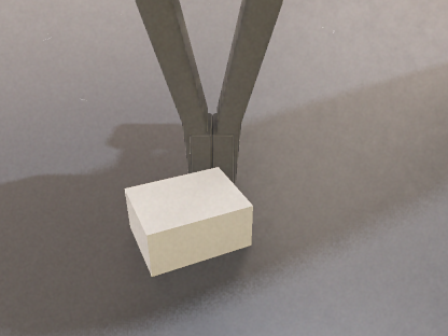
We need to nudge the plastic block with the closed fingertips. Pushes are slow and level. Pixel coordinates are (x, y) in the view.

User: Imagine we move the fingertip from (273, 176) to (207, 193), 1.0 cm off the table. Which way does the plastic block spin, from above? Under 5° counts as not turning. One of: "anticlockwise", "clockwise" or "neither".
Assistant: anticlockwise

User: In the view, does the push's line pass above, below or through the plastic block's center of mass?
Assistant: Above it

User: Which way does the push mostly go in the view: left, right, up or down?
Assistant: left
